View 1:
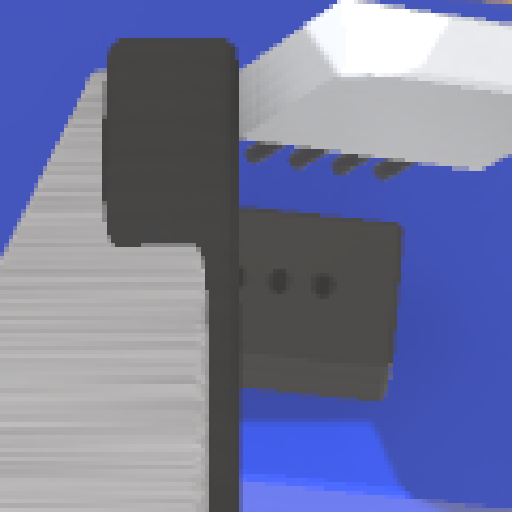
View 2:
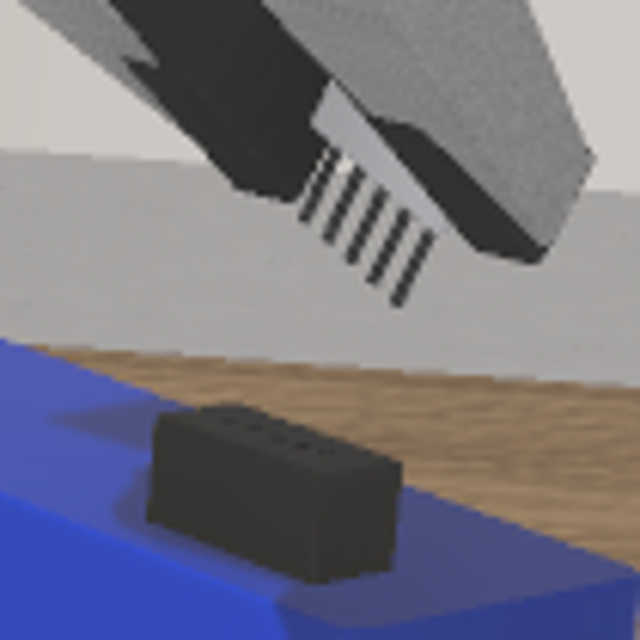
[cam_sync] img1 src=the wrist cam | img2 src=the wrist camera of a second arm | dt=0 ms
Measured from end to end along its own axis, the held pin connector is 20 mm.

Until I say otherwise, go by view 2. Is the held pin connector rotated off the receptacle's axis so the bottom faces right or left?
Left
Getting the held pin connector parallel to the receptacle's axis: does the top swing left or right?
Left
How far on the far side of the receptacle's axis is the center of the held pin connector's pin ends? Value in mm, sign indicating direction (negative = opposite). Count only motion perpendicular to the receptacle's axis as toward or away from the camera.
0
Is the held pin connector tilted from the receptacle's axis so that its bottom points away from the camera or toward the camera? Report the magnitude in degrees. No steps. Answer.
18° away
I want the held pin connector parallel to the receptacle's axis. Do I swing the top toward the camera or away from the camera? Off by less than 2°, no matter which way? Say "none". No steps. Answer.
Away
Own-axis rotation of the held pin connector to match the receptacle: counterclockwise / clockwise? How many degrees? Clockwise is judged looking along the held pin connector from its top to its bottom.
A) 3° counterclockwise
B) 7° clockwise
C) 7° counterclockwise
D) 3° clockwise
B
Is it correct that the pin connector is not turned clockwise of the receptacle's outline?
Yes
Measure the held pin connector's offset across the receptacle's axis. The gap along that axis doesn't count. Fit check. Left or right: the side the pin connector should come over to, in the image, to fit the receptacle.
Left
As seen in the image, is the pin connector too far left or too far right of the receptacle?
Too far right
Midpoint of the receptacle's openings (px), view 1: (235, 276)
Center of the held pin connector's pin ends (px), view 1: (296, 160)
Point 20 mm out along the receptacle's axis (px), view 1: (235, 162)
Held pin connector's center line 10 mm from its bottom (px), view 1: (382, 108)
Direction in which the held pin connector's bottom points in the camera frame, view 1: [-0.41, 0.31, 0.86]
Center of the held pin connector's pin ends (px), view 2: (349, 261)
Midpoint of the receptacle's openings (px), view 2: (278, 436)
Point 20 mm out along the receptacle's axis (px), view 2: (303, 167)
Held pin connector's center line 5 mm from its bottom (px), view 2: (376, 205)
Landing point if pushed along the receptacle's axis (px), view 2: (331, 442)
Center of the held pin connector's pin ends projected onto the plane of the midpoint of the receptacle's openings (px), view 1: (292, 237)
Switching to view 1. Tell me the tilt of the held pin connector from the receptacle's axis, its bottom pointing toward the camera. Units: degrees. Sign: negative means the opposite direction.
-1
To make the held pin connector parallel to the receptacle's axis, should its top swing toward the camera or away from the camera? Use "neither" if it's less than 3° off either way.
neither
